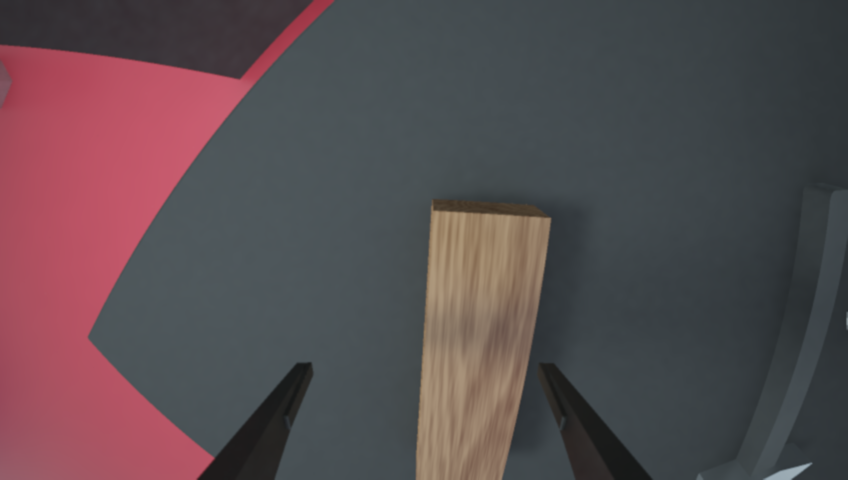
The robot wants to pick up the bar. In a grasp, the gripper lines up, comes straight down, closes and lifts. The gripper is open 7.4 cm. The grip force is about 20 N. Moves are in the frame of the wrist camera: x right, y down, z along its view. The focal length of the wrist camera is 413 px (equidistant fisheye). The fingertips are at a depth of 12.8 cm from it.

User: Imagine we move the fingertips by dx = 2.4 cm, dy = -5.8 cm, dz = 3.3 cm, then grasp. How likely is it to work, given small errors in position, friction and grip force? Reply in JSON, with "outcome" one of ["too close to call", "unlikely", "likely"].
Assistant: {"outcome": "too close to call"}
